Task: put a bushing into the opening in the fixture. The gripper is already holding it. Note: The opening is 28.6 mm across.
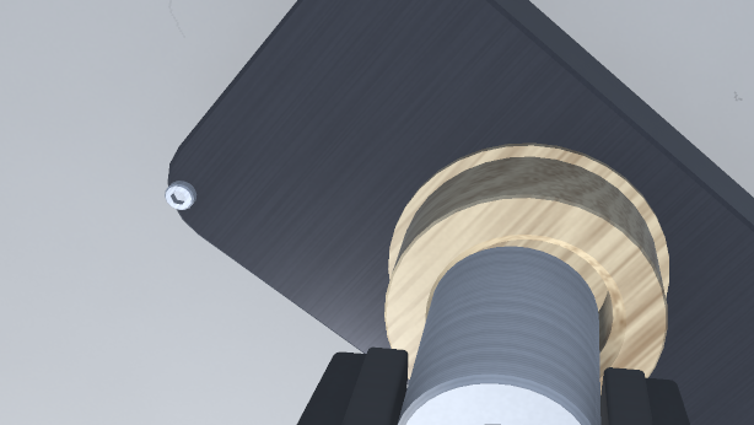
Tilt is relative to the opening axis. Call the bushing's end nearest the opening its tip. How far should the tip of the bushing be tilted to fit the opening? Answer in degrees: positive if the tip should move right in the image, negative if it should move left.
-2°

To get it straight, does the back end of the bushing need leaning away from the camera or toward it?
Toward the camera

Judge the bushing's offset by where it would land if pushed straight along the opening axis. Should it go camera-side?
No.

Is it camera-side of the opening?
Yes.

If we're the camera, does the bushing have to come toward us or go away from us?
away from us

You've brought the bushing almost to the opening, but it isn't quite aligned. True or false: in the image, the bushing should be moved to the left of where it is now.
False

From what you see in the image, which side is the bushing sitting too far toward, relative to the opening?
The left
